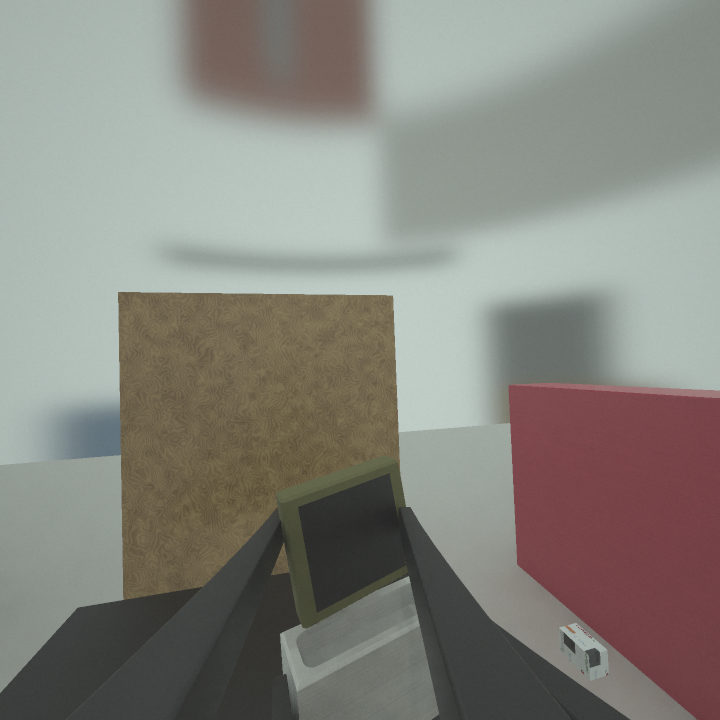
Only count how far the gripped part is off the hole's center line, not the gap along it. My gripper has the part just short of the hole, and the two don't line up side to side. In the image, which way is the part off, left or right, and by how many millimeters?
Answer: Left, 3.2 mm

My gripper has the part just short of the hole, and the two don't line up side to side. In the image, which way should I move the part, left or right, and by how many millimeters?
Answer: Right, 3.2 mm

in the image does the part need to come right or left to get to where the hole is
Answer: right

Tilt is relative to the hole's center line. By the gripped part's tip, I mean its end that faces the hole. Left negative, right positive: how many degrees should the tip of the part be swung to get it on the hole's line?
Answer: -6°

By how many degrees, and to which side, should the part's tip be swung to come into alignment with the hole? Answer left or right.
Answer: 6 degrees, left

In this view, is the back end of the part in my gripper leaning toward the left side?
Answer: Yes

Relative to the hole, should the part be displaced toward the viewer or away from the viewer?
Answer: Toward the viewer

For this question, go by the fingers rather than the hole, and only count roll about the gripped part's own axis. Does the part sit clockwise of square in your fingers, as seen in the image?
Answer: No

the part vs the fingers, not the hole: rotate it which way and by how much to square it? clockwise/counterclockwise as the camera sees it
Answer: clockwise, 26°
